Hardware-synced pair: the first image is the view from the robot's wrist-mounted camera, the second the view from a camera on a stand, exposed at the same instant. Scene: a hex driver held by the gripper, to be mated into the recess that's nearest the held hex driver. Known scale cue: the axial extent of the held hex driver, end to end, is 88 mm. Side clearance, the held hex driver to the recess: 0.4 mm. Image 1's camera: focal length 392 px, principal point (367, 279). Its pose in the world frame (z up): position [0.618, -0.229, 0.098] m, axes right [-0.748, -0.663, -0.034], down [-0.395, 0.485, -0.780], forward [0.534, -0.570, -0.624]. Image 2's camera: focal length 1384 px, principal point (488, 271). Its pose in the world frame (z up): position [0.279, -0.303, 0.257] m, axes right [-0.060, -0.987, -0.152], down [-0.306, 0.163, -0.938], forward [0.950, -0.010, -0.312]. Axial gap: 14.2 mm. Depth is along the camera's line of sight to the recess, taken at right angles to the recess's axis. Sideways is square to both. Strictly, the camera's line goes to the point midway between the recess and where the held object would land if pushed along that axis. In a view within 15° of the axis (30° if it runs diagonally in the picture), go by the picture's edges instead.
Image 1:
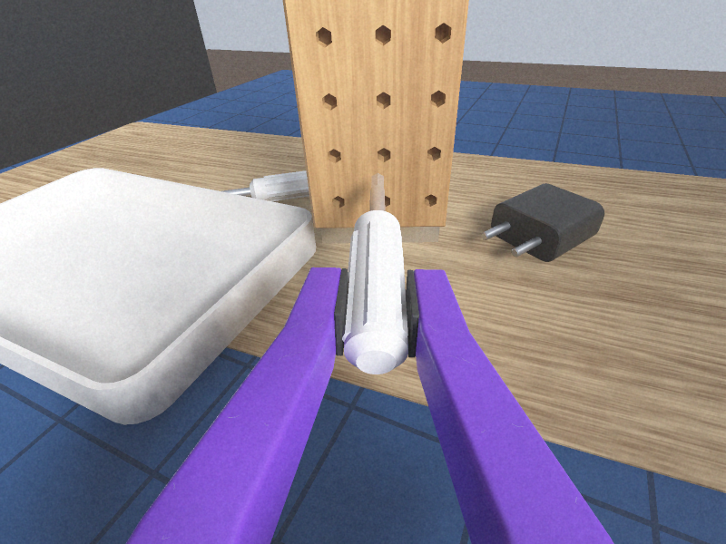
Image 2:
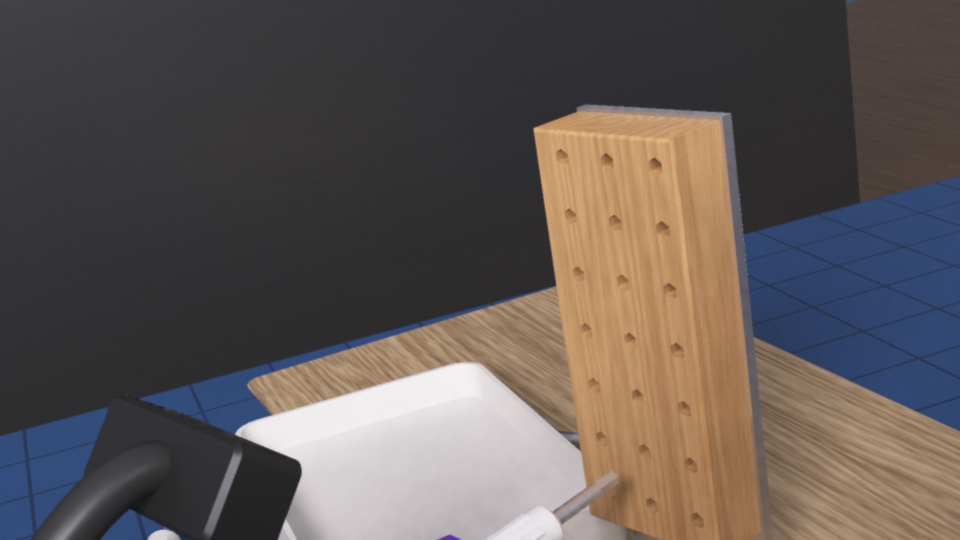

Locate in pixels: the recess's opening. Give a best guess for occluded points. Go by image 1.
(383, 155)
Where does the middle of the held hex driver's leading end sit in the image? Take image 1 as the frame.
(377, 178)
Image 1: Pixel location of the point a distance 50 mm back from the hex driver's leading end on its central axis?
(376, 258)
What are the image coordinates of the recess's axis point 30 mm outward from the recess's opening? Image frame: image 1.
(384, 186)
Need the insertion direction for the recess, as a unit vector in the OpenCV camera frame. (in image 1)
[0.03, -0.63, 0.78]
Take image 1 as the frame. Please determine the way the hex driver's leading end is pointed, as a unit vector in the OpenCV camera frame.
[0.02, -0.67, 0.74]
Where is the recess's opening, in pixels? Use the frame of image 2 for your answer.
(644, 452)
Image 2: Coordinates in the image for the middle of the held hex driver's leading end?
(614, 477)
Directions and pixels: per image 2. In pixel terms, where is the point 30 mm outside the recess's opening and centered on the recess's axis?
(587, 487)
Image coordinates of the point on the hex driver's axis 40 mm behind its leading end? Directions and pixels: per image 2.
(535, 533)
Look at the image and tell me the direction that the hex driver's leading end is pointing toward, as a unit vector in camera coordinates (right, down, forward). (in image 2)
[0.71, -0.38, 0.60]
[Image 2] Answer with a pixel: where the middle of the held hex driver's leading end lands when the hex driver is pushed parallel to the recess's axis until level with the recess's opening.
(640, 460)
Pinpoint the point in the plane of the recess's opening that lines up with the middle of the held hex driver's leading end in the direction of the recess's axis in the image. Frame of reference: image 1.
(377, 164)
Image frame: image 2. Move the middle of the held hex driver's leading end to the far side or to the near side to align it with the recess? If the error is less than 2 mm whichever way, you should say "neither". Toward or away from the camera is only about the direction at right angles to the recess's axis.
Near side
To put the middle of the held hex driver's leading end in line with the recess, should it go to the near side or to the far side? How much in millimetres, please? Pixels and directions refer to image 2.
Near side, 4 mm
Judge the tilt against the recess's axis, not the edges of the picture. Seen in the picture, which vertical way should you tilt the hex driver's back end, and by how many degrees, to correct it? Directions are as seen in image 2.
Up, 3°
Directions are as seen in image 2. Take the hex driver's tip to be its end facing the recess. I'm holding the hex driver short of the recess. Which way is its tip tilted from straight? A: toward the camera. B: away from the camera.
A
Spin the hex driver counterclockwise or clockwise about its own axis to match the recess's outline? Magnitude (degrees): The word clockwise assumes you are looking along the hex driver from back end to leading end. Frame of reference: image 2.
Counterclockwise, 2°
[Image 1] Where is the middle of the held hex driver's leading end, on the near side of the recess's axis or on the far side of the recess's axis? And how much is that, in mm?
Far side, 4 mm
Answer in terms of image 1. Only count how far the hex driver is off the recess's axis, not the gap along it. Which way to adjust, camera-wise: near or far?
Near.
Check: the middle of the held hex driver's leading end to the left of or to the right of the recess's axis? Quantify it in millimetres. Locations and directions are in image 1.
Left, 2 mm
